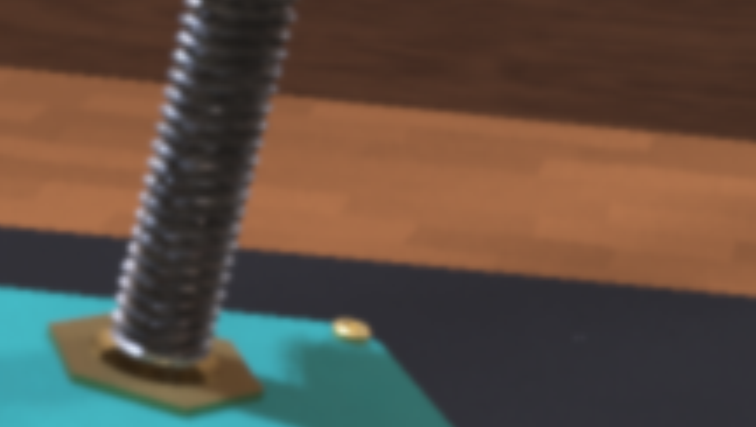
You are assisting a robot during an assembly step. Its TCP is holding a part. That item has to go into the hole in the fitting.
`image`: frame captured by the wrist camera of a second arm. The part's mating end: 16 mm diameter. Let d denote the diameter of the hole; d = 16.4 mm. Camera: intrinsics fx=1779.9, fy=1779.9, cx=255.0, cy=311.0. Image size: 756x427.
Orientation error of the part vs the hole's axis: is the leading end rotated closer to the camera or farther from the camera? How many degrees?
0 degrees
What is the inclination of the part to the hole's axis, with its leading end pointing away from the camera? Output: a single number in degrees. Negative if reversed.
0
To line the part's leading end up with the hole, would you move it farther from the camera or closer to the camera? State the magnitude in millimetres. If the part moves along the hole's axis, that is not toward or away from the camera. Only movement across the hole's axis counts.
0.1 mm farther
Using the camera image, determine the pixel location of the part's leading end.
(159, 345)
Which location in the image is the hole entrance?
(156, 356)
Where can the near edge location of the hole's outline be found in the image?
(151, 376)
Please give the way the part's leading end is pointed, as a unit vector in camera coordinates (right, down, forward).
[-0.24, 0.91, 0.34]
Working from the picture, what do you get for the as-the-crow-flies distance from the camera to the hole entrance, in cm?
26.9 cm
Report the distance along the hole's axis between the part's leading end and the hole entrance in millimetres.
1.8 mm
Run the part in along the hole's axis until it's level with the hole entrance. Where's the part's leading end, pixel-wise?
(156, 356)
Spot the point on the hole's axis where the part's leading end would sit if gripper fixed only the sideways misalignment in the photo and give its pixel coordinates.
(158, 345)
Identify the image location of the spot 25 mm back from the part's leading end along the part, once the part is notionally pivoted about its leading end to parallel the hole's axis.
(196, 190)
